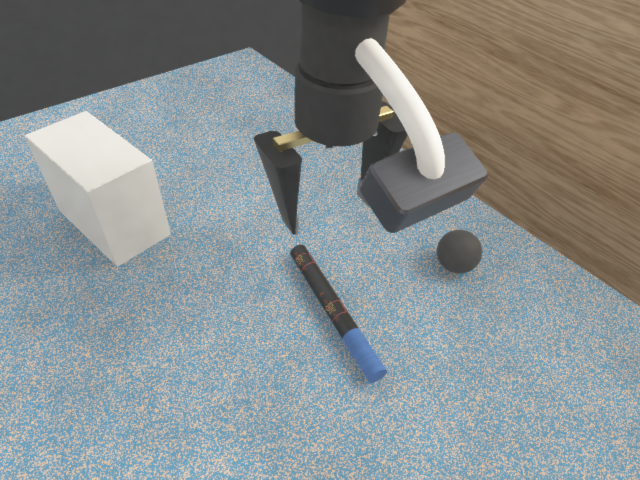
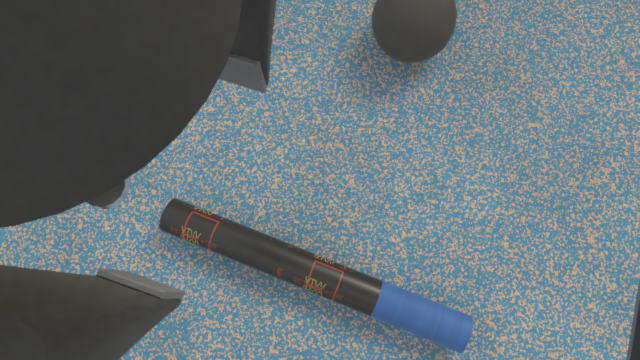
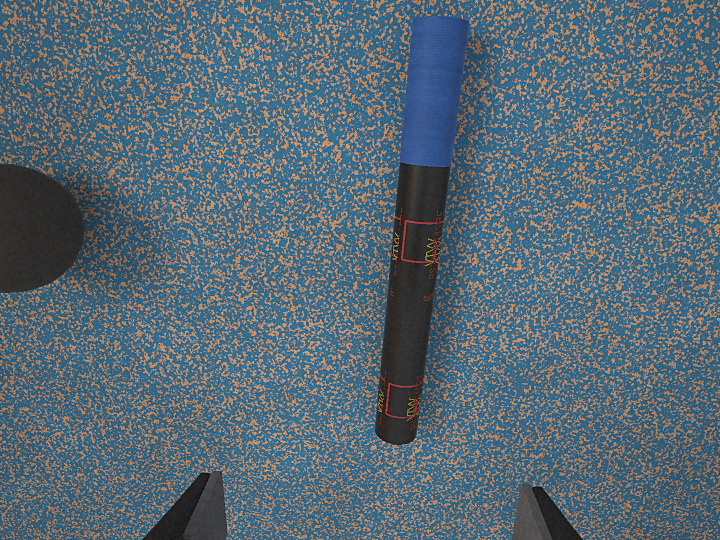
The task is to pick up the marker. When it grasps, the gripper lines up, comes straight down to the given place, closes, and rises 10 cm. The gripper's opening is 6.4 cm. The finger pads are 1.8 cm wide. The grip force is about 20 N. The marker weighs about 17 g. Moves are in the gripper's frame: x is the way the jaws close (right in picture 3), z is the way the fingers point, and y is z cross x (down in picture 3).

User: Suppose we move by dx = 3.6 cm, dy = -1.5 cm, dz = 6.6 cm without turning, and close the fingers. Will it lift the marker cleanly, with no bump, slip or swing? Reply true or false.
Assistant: false

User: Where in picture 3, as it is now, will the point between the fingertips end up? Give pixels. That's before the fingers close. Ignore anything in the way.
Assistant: (481, 324)

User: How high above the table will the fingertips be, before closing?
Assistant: 1.2 cm

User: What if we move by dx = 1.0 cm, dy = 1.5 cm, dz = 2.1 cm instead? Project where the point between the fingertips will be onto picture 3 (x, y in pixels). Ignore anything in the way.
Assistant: (405, 494)

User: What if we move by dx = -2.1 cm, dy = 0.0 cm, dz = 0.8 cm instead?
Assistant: (283, 478)

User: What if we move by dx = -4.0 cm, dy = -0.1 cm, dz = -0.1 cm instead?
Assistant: (187, 502)

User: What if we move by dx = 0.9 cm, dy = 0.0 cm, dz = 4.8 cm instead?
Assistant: (401, 390)

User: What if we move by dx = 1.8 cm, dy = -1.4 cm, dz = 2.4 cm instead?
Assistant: (443, 395)

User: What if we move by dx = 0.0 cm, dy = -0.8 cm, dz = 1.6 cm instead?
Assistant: (371, 432)
